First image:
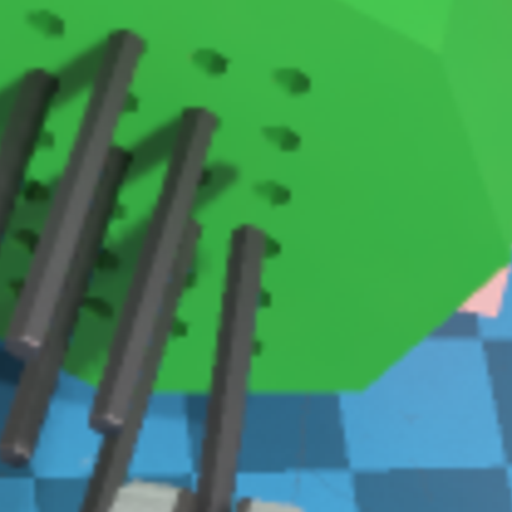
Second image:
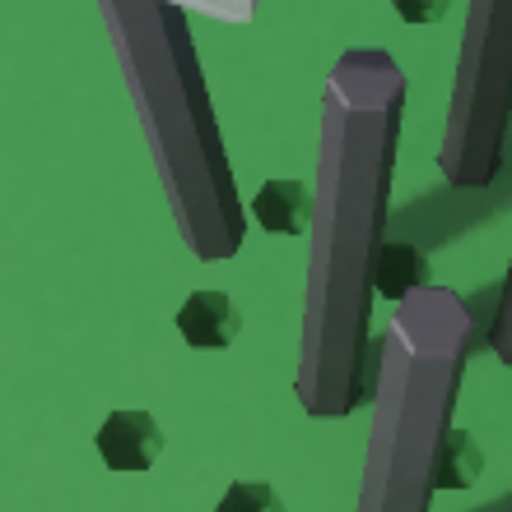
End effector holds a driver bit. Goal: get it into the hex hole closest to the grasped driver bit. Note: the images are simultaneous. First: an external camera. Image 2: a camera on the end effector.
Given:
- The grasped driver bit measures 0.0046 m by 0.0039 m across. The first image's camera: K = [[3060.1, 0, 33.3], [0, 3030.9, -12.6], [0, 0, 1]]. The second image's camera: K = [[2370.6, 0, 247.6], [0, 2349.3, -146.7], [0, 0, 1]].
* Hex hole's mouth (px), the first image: (281, 138)
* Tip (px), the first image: (248, 235)
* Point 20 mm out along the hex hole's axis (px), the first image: (245, 263)
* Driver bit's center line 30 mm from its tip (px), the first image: (223, 430)
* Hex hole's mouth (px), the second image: (209, 320)
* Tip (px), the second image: (215, 234)
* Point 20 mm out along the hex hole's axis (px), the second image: (210, 202)
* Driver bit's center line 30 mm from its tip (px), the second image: (145, 20)
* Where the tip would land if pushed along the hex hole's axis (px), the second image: (214, 325)
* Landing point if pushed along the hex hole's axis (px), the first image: (277, 136)

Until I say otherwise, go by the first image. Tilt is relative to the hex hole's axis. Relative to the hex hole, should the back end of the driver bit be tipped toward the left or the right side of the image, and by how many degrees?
Toward the left side, 6 degrees

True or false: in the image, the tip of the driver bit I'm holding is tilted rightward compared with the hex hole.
False

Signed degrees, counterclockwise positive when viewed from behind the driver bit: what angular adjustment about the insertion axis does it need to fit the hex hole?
-9

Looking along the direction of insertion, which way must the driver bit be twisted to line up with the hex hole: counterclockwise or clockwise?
clockwise

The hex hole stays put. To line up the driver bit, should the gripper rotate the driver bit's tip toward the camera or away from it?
Rotate the tip 5° toward the camera.

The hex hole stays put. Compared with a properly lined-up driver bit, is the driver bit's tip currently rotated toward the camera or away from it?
The tip is rotated 5° away from the camera.

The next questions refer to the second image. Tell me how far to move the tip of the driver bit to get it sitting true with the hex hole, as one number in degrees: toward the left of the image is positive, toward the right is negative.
8°
